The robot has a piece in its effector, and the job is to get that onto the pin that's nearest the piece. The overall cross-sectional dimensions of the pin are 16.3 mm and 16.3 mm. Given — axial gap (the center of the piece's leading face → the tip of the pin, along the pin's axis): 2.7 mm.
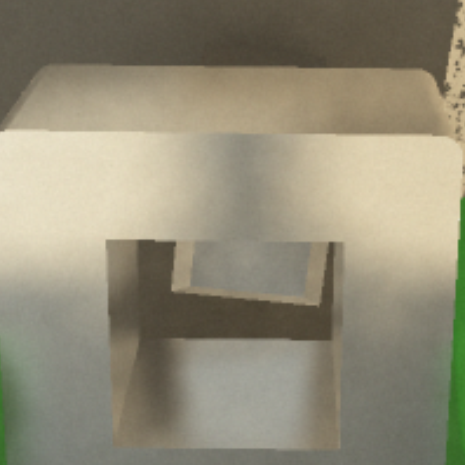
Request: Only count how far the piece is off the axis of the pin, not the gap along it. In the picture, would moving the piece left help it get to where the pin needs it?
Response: No

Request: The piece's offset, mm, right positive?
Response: -1.7 mm

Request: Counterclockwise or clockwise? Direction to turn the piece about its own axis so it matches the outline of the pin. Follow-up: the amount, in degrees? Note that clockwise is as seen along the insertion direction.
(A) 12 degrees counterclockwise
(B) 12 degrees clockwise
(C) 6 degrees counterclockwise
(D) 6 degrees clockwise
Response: D

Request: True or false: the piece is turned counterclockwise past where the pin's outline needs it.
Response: True

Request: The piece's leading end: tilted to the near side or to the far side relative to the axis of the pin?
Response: Far side

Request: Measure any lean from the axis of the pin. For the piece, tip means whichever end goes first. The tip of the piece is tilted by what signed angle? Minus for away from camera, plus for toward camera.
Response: -3°
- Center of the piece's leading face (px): [235, 251]
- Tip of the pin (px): [253, 240]
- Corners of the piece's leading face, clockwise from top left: [33, 63], [437, 68], [419, 421], [52, 417]
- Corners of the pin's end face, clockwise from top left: [200, 181], [318, 193], [303, 297], [190, 286]
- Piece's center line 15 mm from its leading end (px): [228, 317]
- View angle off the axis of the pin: 27 degrees
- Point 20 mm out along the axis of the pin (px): [249, 340]
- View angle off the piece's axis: 24 degrees
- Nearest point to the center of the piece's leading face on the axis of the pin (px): [252, 252]
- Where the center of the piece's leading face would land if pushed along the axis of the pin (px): [236, 239]
